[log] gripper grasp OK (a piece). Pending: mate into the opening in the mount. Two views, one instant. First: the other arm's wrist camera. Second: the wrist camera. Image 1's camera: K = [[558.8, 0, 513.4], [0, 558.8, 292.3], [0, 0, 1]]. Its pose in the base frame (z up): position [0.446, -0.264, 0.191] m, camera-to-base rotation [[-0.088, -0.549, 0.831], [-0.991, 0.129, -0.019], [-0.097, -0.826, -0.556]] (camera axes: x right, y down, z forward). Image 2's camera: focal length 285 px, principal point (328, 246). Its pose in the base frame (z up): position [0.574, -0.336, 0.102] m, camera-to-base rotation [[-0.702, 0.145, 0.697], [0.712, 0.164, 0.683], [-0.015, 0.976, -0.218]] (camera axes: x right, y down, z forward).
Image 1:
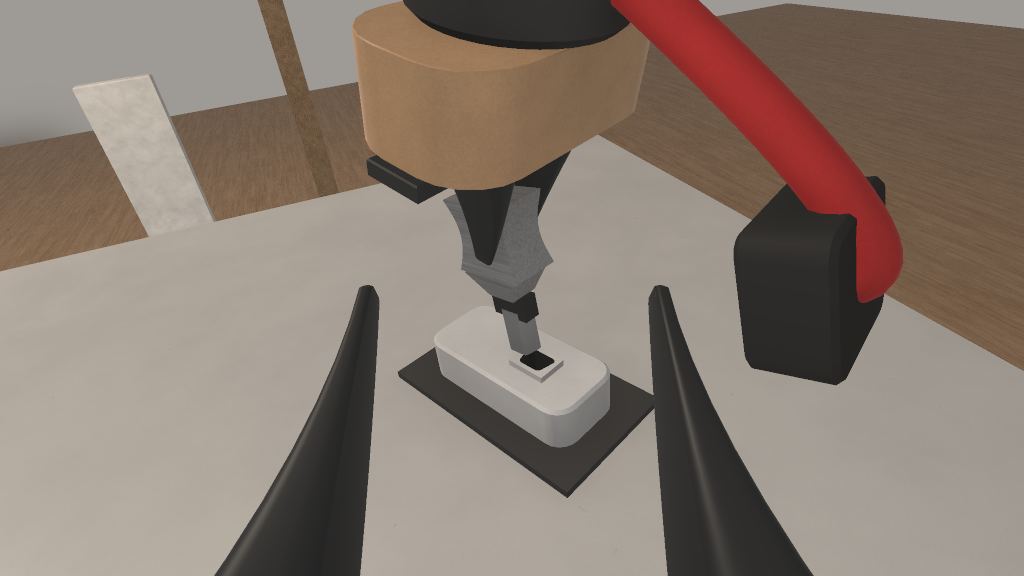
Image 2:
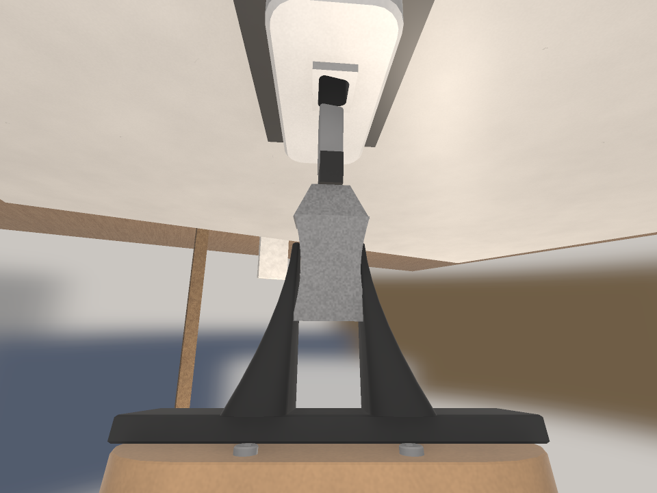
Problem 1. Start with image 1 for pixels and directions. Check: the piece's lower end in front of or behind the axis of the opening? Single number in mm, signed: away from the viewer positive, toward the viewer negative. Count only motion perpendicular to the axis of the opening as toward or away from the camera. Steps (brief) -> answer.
Image 1: tip at (524, 347), opening at (535, 359)
Image 2: tip at (330, 114), opening at (333, 93)
Let g be the gap along the axis, d the offset away from image 1's camera, and s the offset to the right in image 1
s ≈ -4.4 mm
In image 1 it looks 5.9 mm out along the axis: 0.76 g + 0.65 d + 0.01 s = 5.9
In image 2 it looks -0.8 mm across the axis (right is positive): -0.74 d - 0.68 s = -0.8
Solving: g = 3.4 mm, d = 5.1 mm
Final answer: 5.1

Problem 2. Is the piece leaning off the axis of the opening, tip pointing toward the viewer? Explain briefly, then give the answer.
If it were straight, the piece would be seen about 51° from end-on
It's seen about 56° from end-on
Its rear end leans 56 - 51 = 5° away from the viewer, so its tip points toward the viewer
Final answer: Yes

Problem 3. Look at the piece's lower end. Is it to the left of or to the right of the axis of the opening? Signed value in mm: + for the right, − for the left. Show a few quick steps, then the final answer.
Tip at (524, 347), opening at (535, 359)
Gap along the axis ≈ 3.5 mm
Pushed straight in, it lands at (525, 353)
Its miss has a component of 9.8 px to the left
Scale that way ≈ 2.23 px/mm
Offset = 9.8 / 2.23 = 4.4 mm
Final answer: -4.4

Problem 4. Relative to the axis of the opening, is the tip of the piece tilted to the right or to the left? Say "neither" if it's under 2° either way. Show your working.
Tip at (524, 347)
50 mm back along its center line: (502, 247)
If it were straight, that would be at (513, 251)
The difference has a component of 11.1 px to the left
At about 2.48 px/mm, that's 11.1 / 2.48 = 4.5 mm
Its rear end leans asin(4.5 / 50) = 5° that way, so its tip points to the right
Final answer: Right
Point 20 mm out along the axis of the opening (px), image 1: (532, 324)
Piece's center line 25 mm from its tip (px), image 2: (329, 179)
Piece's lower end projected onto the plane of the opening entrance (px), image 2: (330, 106)

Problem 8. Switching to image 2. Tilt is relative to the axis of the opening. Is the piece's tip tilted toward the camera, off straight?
Yes.
